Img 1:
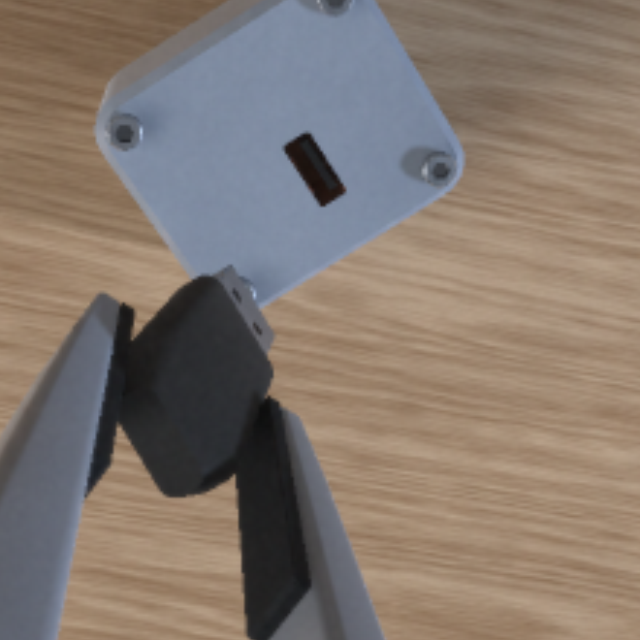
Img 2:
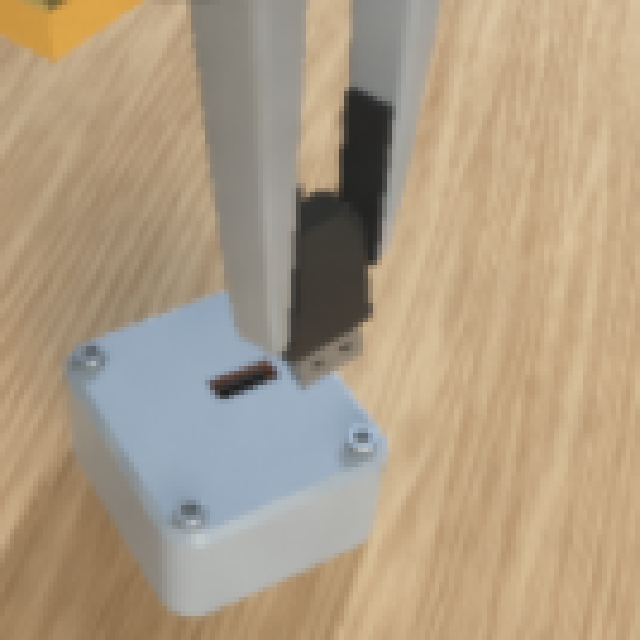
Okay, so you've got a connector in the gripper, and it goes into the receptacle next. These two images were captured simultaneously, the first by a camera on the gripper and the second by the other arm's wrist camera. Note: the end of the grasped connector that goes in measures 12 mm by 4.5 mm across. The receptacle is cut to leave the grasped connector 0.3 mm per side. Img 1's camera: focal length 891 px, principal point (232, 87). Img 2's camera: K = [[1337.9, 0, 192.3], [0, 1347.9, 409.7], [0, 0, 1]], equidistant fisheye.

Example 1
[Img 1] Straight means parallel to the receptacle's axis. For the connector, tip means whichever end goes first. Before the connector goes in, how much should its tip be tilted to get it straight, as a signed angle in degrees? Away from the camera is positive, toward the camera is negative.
-13°
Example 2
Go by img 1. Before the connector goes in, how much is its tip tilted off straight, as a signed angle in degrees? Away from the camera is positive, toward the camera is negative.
+13°
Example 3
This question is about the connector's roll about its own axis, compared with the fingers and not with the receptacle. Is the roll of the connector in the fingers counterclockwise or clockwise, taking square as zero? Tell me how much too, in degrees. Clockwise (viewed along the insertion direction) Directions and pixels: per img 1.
21 deg clockwise
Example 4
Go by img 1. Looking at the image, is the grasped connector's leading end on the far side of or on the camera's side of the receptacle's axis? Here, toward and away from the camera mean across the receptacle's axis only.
Far side
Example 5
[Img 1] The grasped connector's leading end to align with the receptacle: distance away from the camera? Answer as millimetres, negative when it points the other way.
-9
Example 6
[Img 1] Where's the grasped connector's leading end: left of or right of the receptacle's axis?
Left
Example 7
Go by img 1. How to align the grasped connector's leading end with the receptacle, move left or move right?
Right
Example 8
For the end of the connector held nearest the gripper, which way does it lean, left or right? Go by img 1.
left
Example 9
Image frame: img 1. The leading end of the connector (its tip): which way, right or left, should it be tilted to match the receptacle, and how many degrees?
Left, 12°
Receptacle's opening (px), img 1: (314, 169)
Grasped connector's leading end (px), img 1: (241, 307)
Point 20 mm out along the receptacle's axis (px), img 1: (337, 211)
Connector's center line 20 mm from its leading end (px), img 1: (210, 357)
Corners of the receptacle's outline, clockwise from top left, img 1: (281, 147), (308, 130), (347, 191), (321, 208)
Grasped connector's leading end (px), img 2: (326, 361)
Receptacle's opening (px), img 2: (244, 379)
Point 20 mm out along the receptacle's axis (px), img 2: (248, 301)
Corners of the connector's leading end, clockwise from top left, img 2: (287, 369), (350, 332), (364, 353), (302, 390)
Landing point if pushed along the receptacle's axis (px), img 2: (315, 445)
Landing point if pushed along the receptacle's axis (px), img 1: (230, 248)
